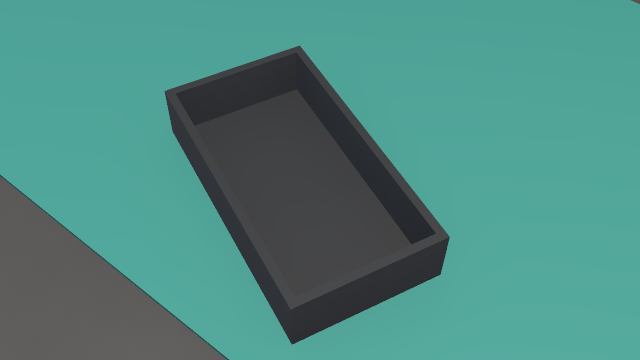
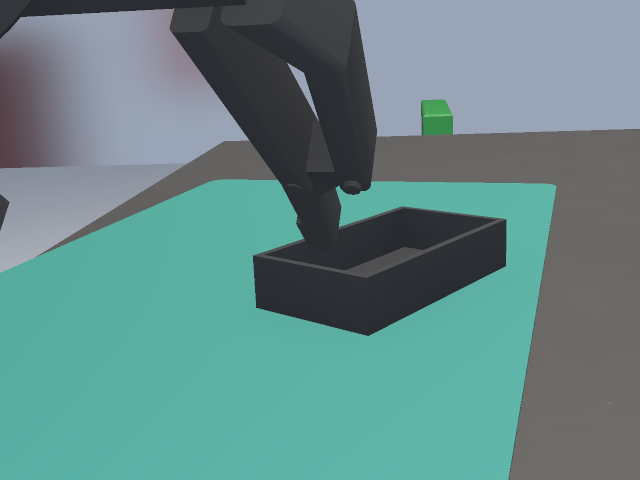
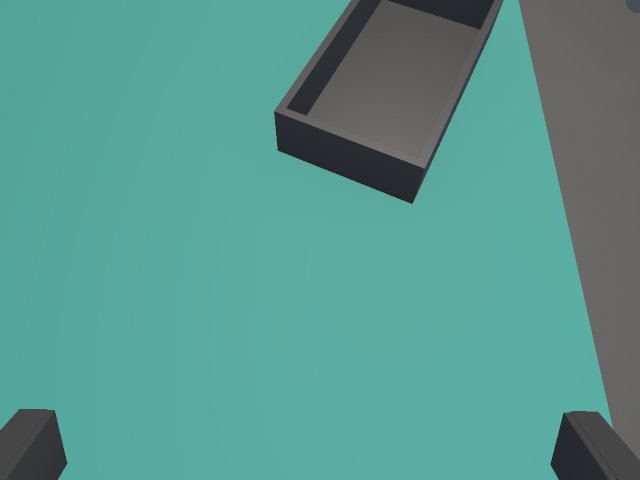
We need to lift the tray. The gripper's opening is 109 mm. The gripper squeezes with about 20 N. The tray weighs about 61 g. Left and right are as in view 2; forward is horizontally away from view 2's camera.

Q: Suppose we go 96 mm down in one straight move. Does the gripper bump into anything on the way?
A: Yes.
